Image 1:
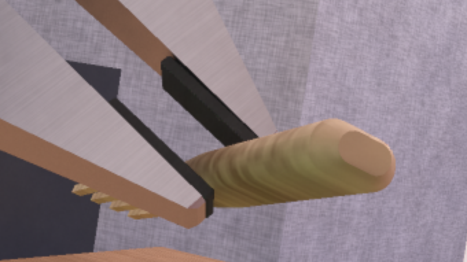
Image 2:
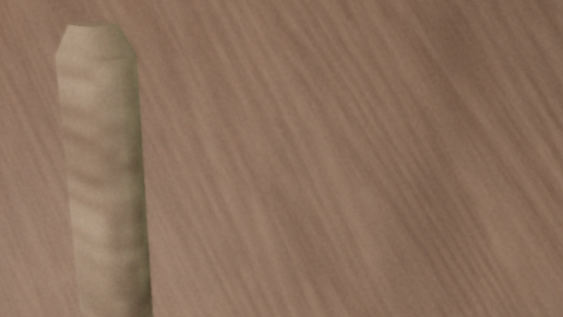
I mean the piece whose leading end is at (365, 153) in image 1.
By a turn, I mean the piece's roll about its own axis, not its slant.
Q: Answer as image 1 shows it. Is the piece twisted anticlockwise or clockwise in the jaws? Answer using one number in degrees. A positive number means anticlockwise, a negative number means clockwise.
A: 26
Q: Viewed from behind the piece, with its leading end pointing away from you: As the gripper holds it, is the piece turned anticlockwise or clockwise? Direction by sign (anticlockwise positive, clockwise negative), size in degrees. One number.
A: -26
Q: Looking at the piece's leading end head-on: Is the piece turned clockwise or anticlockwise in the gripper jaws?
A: anticlockwise
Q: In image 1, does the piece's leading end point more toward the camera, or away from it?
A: toward
